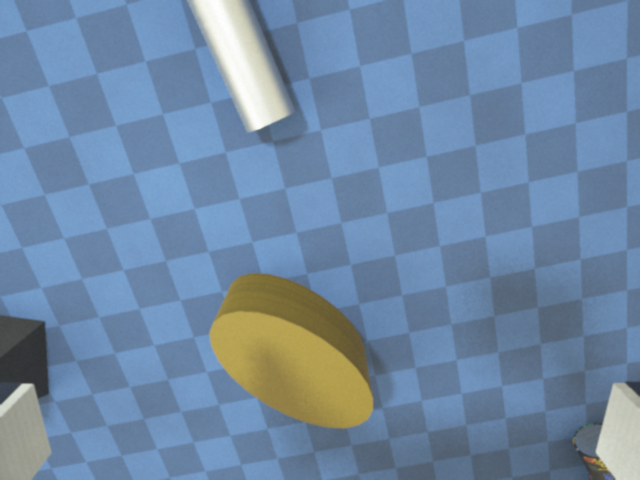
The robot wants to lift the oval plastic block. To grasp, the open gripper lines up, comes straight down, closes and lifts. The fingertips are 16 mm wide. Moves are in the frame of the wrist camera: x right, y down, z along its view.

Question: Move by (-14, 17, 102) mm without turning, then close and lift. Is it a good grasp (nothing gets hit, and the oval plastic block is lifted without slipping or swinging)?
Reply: Yes.

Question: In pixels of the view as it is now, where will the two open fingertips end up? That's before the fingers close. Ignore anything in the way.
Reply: (165, 359) and (410, 359)

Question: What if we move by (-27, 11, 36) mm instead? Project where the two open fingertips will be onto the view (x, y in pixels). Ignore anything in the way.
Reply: (28, 405) and (411, 404)
